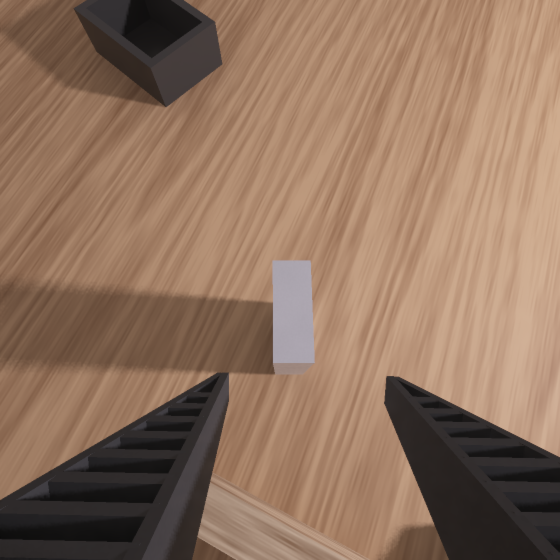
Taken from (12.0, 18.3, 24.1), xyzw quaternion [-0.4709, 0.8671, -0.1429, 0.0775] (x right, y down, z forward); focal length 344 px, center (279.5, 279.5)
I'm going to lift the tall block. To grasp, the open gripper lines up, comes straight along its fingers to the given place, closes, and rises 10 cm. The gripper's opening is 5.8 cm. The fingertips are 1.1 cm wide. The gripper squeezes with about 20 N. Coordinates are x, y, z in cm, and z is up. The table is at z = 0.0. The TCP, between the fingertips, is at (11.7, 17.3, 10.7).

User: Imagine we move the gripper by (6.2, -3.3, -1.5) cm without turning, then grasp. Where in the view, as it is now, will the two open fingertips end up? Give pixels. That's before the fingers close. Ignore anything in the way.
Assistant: (227, 235) and (348, 237)

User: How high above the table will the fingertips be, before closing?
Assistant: 9.2 cm

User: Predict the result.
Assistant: The fingers miss it, and close on air.

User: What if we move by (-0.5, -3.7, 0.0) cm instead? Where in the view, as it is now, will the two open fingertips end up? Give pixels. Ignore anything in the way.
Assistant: (318, 341) and (468, 344)

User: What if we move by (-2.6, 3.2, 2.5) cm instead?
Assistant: (161, 538) and (379, 543)

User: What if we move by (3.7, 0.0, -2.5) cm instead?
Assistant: (196, 318) and (319, 320)

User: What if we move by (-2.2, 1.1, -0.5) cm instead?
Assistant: (235, 457) and (395, 460)
